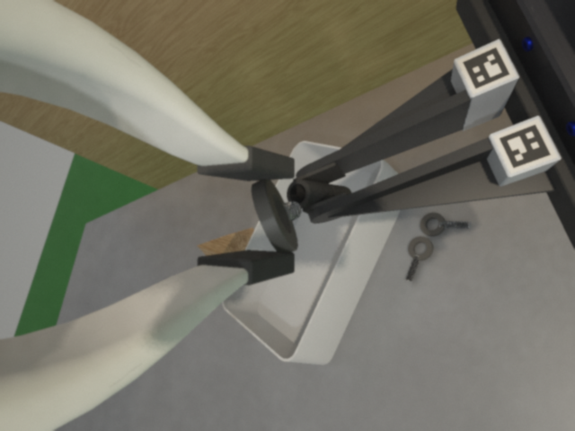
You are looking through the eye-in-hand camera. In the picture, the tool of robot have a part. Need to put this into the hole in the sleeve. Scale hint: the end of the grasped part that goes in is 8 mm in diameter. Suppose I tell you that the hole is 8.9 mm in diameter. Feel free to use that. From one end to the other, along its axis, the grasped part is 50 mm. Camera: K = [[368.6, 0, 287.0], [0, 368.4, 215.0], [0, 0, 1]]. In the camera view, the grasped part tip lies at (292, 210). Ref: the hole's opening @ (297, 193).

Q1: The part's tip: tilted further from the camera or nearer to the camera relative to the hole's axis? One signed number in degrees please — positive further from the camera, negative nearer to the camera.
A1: 28

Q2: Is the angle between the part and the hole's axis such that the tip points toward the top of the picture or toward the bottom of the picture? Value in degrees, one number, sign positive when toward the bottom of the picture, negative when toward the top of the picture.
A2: -2

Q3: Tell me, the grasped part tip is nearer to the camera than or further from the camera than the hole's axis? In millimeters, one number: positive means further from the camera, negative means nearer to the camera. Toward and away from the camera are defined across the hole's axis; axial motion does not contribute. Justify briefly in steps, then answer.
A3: Tip at (292, 210), hole at (297, 193)
Gap along the axis ≈ 3.5 mm
Pushed straight in, it lands at (297, 210)
Its miss has a component of 1.1 px nearer to the camera
Scale that way ≈ 1.85 px/mm
Offset = 1.1 / 1.85 = 0.6 mm
Answer: -0.6

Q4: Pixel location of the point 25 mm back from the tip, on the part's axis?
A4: (282, 214)

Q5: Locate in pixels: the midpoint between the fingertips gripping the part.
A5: (269, 215)

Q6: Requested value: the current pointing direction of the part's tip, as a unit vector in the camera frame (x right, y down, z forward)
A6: [0.16, -0.06, 0.98]

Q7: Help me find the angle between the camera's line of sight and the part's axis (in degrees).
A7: 9

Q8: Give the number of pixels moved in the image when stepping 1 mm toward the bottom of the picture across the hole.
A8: 2.3

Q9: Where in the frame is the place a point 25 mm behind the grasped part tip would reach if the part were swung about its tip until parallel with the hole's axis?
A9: (252, 209)

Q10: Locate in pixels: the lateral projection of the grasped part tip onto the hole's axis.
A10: (292, 193)
